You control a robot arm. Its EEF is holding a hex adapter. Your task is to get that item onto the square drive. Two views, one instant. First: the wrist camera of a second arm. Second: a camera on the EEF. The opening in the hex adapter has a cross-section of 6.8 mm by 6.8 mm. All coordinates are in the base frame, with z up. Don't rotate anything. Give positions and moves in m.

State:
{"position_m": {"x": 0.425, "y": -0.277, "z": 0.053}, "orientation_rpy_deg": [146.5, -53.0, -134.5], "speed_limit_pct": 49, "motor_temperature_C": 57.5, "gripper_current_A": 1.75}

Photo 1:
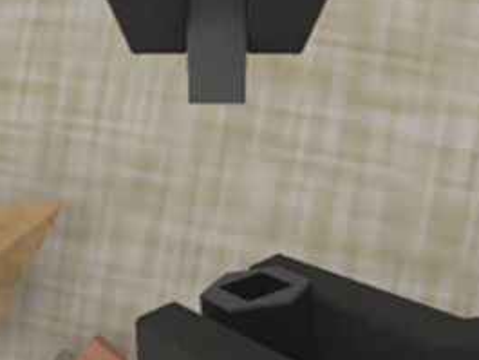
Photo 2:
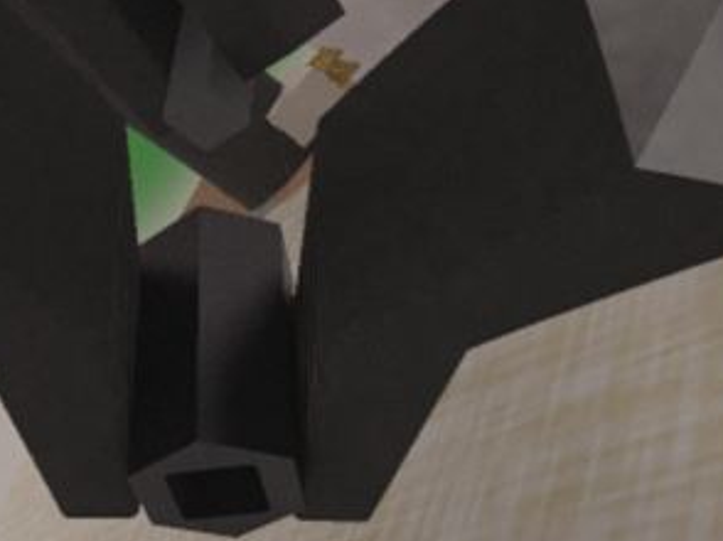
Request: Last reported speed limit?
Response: 49%
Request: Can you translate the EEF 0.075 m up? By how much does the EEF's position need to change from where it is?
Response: {"x": 0.000, "y": 0.000, "z": 0.075}
